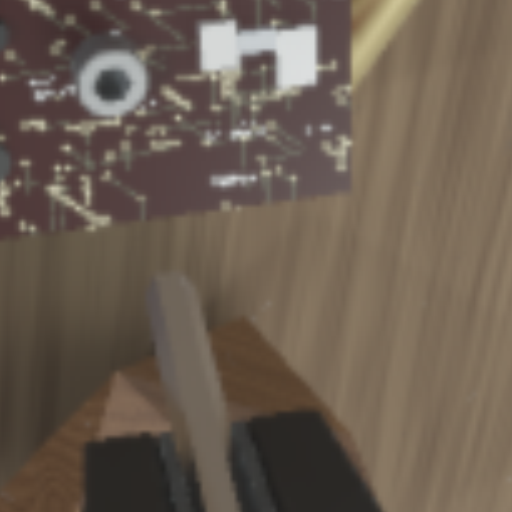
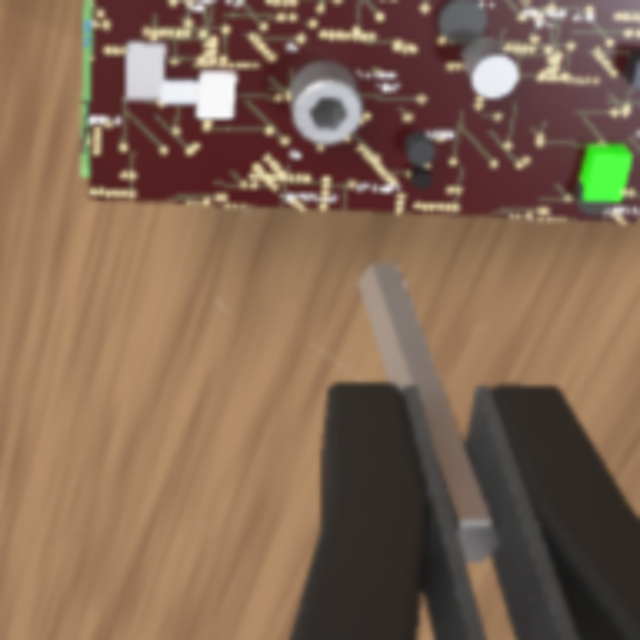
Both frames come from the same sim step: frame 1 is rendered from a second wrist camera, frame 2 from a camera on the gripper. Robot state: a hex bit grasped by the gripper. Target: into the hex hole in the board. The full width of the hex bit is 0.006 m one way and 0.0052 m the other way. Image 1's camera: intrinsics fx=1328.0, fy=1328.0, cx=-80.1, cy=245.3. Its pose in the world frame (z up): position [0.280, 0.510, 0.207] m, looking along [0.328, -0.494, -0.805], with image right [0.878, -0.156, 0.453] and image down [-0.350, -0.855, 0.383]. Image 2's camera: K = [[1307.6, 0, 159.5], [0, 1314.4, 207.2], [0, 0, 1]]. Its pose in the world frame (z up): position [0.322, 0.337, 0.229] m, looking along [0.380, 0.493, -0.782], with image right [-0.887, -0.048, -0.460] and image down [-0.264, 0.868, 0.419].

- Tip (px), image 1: (169, 289)
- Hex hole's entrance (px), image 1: (112, 85)
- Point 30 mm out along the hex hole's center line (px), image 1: (140, 173)
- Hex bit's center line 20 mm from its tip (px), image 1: (192, 390)
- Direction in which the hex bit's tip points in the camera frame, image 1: [0.04, -0.51, 0.86]
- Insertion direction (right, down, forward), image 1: [0.00, -0.50, 0.87]
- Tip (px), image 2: (381, 280)
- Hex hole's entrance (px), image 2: (328, 113)
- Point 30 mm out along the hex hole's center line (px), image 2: (352, 206)
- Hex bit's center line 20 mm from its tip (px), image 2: (415, 378)
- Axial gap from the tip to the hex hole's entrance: 54 mm
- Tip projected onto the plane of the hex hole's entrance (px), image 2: (331, 95)
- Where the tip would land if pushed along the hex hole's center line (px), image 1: (113, 104)
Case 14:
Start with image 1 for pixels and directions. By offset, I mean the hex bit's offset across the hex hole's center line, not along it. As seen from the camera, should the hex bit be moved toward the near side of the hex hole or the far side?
near
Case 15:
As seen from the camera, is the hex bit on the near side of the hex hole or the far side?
far
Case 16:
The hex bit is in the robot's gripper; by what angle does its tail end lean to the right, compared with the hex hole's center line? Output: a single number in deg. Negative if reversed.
-2
